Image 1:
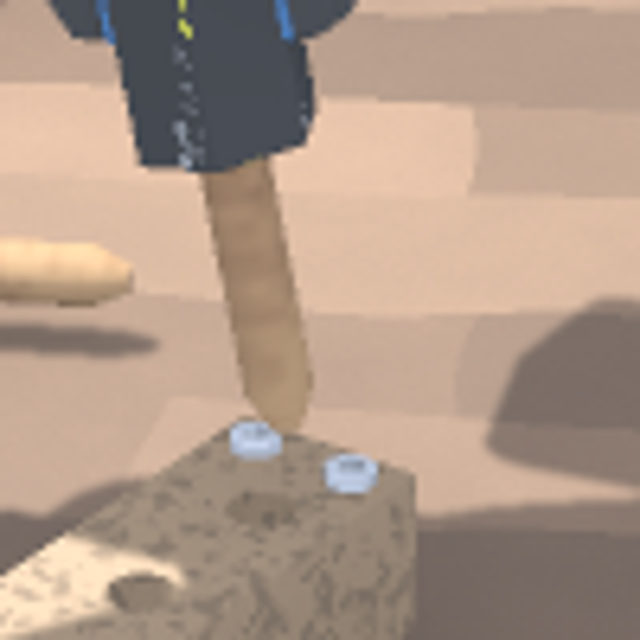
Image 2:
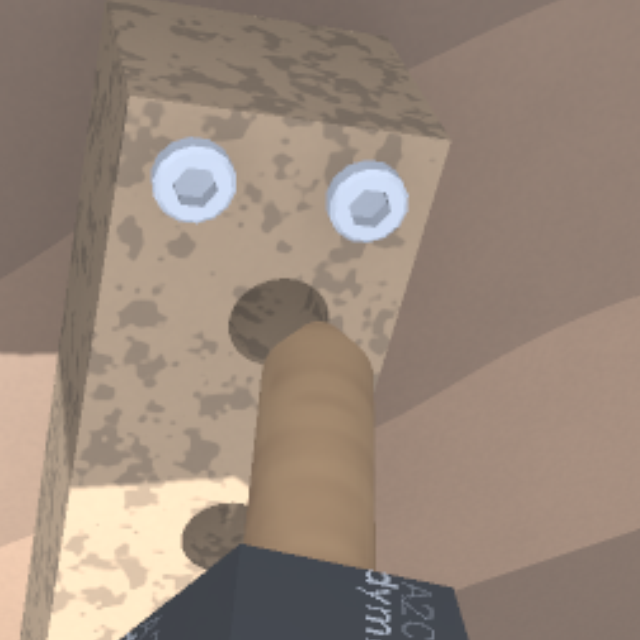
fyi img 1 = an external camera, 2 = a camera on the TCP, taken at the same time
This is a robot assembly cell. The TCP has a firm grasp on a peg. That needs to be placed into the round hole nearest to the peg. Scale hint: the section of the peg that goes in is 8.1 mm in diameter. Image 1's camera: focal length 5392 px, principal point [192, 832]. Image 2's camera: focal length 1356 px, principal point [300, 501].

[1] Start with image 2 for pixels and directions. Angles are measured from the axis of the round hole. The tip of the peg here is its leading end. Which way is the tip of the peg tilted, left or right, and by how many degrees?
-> Right, 12 degrees
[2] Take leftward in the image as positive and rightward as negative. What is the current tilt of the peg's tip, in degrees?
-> -12°
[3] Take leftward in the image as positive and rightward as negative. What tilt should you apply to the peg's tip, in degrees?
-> 12°
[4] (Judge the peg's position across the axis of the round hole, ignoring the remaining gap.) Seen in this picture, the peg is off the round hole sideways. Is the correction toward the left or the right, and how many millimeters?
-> Toward the left, 2.5 mm
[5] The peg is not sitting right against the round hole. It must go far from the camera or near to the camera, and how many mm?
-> Far from the camera, by 3.3 mm.
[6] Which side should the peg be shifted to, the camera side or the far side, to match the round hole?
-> The far side, 3.3 mm.
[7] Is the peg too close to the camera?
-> Yes.
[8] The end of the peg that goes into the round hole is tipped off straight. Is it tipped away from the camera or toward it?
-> away
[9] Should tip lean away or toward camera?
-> toward
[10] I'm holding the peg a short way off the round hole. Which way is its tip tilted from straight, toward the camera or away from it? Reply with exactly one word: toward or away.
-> away
